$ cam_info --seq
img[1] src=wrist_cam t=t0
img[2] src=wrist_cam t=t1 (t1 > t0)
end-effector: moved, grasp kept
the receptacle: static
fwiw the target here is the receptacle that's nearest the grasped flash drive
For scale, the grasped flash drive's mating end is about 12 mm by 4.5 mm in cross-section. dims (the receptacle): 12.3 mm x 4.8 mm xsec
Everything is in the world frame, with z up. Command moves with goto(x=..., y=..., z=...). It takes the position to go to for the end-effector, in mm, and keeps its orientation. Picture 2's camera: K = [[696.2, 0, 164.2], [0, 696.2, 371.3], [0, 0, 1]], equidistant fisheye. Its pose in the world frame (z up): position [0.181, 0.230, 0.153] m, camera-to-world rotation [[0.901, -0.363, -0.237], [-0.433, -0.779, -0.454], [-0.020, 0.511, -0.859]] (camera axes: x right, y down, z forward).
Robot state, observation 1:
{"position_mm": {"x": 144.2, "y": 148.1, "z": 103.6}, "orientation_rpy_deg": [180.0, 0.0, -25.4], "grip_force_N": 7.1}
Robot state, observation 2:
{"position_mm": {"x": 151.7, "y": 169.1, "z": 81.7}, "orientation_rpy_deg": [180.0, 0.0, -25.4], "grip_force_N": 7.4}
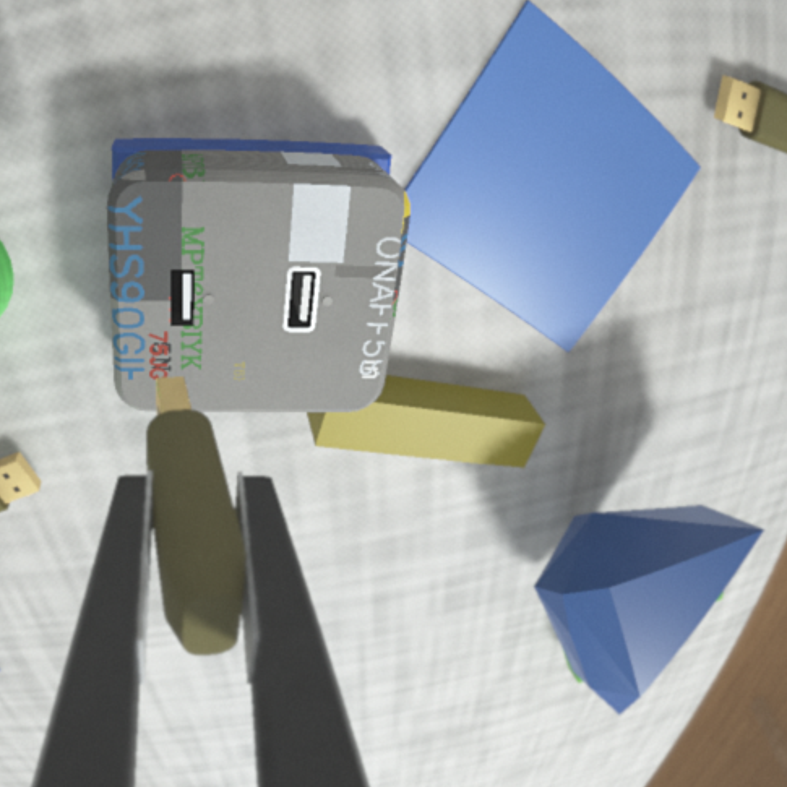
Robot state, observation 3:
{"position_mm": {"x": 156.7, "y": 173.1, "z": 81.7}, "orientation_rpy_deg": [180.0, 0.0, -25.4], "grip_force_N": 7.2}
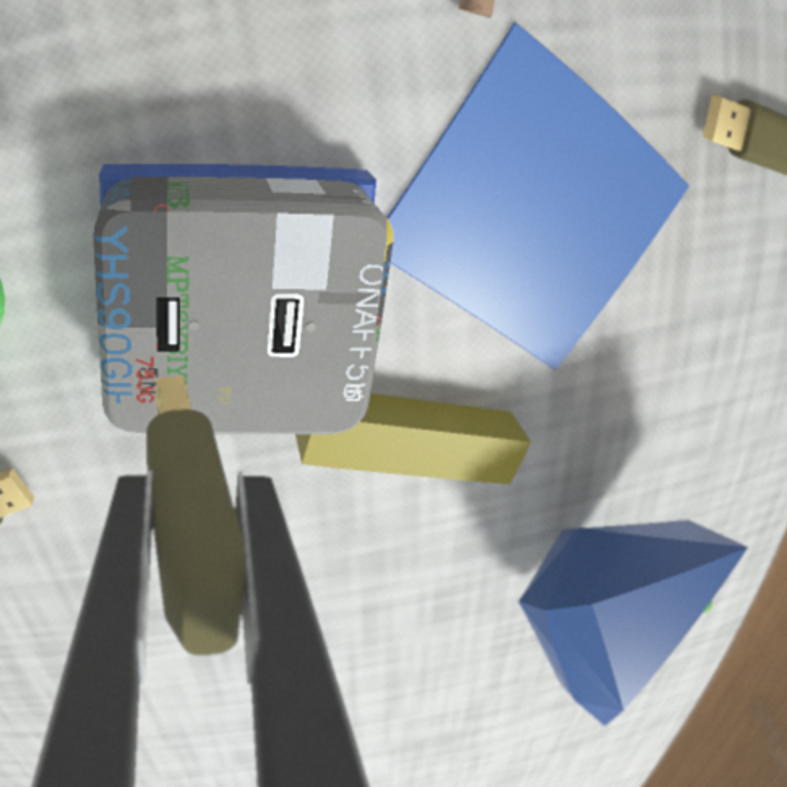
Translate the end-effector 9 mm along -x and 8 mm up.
goto(x=147.7, y=173.1, z=89.7)
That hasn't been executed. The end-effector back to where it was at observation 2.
goto(x=151.7, y=169.1, z=81.7)
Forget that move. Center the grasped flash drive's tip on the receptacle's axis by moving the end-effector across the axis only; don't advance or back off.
goto(x=155.8, y=173.2, z=81.7)
